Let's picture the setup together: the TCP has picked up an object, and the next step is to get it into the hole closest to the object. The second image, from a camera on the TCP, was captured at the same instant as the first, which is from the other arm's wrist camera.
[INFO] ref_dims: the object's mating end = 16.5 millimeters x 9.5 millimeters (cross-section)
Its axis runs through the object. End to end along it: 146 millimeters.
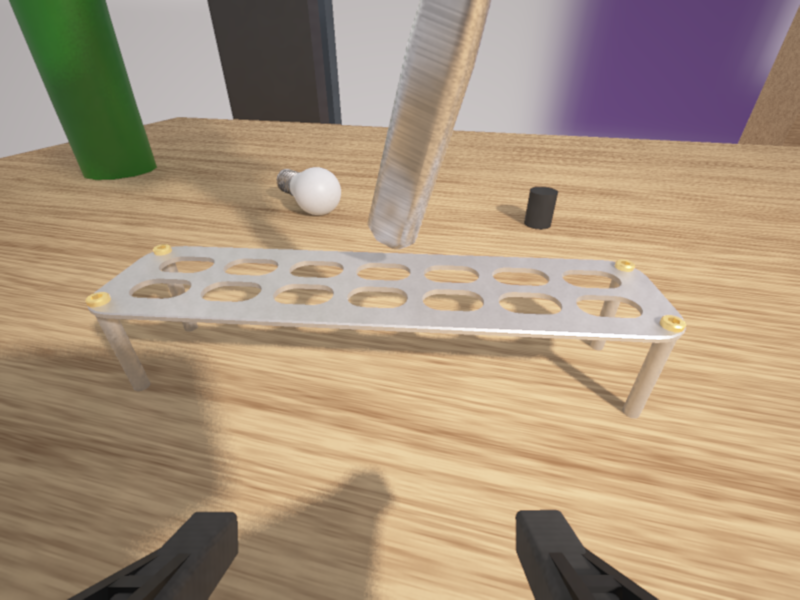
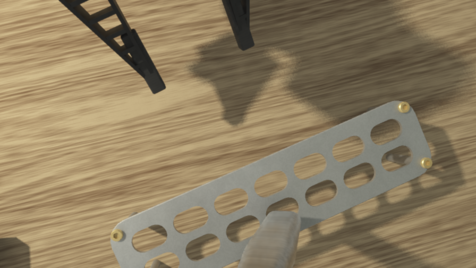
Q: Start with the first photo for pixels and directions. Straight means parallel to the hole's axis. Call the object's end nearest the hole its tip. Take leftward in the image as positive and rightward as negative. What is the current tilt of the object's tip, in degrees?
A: 13°

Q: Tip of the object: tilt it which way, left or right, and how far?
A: 13° to the right

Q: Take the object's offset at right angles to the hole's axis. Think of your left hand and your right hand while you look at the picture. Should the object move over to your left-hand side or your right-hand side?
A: It should move over to the left-hand side.

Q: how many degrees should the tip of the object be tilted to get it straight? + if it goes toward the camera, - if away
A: +12°

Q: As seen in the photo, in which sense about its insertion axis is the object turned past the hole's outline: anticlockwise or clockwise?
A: clockwise

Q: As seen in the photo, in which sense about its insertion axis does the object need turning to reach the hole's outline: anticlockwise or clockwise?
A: anticlockwise

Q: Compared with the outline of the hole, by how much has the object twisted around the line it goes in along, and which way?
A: Clockwise, 22°.
